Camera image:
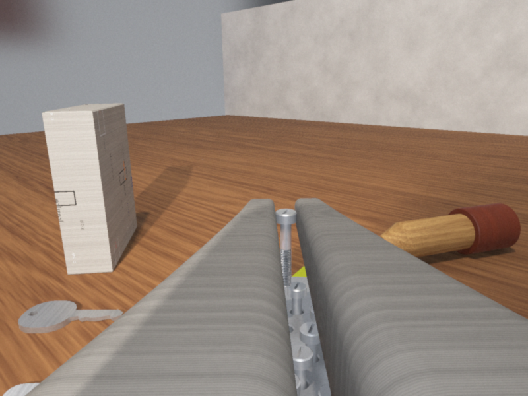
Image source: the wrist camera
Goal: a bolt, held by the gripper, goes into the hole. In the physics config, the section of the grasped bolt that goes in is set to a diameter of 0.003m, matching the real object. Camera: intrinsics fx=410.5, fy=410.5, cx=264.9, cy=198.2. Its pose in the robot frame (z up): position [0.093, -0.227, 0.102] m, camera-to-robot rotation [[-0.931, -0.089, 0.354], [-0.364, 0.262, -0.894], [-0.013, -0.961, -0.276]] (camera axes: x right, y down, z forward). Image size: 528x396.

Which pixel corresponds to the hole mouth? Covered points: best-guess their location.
(286, 328)
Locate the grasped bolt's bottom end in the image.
(285, 285)
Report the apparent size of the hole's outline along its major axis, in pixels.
14
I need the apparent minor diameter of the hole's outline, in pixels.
8
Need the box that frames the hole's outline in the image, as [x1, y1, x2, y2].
[279, 324, 293, 332]
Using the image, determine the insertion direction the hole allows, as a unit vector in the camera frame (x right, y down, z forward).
[0.01, 0.96, 0.28]
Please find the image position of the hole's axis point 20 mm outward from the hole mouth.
(286, 260)
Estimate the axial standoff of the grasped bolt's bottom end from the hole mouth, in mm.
11
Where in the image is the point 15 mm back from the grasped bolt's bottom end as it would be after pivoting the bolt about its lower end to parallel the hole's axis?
(285, 233)
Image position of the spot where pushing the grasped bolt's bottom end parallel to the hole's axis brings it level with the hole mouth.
(285, 321)
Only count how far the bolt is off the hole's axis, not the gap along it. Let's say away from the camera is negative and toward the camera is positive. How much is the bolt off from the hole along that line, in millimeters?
-4 mm
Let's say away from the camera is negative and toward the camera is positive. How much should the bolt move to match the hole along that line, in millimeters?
+4 mm
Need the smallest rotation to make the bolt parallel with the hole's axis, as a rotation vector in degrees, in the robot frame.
[0, 0, 0]
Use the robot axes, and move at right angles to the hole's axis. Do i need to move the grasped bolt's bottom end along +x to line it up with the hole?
no
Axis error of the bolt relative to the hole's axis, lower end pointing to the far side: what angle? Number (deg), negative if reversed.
0
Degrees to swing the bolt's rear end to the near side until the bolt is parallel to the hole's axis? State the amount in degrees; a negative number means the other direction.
0
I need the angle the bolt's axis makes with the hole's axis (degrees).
0
